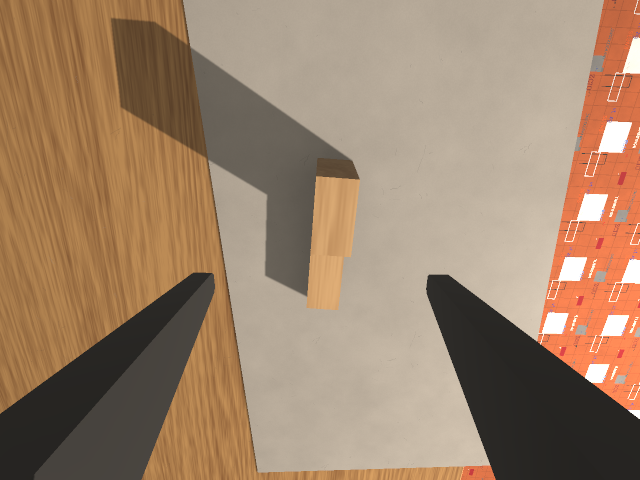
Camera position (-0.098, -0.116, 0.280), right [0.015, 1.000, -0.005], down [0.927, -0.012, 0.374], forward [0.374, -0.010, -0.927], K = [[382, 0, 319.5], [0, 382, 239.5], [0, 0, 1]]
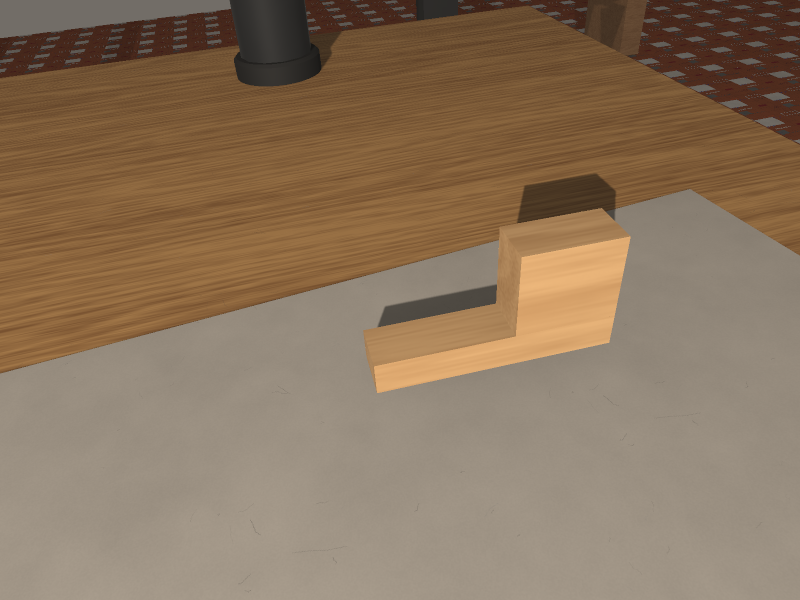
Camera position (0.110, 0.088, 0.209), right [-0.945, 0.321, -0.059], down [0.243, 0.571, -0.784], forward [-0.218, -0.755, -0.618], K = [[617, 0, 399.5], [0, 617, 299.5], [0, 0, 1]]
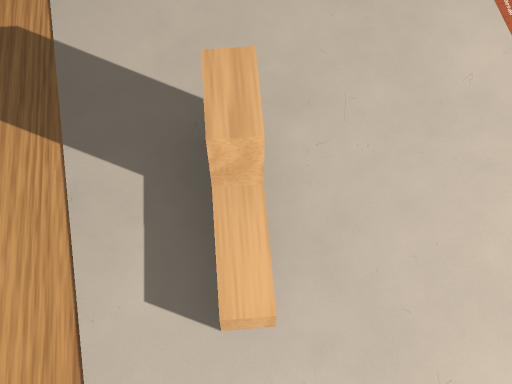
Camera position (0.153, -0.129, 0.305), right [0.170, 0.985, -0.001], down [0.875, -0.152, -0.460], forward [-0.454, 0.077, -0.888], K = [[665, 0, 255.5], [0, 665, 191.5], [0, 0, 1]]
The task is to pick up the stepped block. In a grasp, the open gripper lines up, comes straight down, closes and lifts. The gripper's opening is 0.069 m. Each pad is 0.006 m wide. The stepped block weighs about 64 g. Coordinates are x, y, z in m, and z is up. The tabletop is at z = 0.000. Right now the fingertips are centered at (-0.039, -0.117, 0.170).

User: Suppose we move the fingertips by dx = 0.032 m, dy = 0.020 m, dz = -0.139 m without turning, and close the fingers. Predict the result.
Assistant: It's held firmly, and lifts cleanly.

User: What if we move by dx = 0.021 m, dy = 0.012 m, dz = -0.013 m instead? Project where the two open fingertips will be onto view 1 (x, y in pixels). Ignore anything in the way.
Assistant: (261, 313) and (444, 315)

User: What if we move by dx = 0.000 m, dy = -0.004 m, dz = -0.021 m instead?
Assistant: (218, 254) and (402, 255)
